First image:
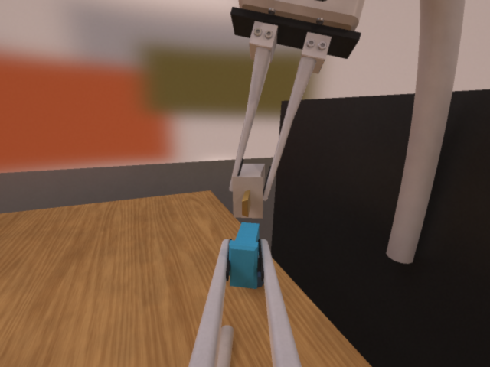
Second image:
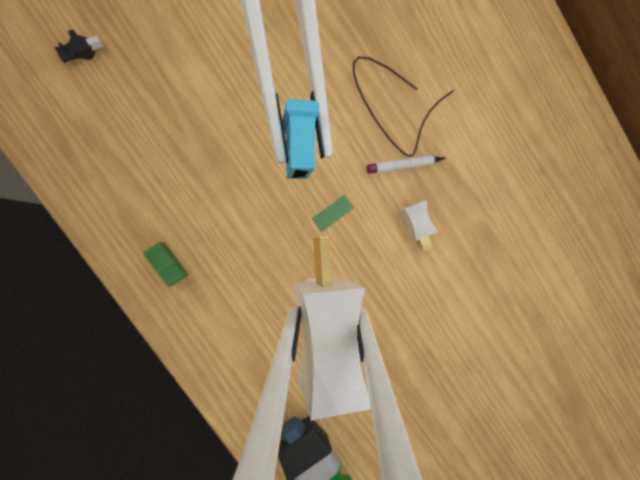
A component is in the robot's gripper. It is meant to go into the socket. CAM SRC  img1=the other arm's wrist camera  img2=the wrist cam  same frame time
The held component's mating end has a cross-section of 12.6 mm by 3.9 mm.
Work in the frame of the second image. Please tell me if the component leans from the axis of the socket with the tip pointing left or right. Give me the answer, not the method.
Left

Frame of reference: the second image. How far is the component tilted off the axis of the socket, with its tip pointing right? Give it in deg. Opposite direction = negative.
-3

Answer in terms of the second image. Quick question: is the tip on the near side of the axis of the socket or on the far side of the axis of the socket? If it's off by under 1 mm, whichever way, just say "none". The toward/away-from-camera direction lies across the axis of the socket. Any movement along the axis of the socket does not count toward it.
Near side

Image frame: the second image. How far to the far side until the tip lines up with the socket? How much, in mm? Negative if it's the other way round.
4.4
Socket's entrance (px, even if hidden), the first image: (250, 238)
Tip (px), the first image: (244, 208)
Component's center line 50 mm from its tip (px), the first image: (251, 184)
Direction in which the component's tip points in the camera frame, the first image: [-0.11, 0.30, -0.95]
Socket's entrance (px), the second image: (300, 174)
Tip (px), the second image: (321, 237)
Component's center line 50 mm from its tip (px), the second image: (329, 368)
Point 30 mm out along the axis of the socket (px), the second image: (301, 249)
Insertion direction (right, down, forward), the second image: [-0.02, -1.00, 0.01]
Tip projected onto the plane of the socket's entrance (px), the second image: (320, 171)
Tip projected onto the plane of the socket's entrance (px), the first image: (237, 227)
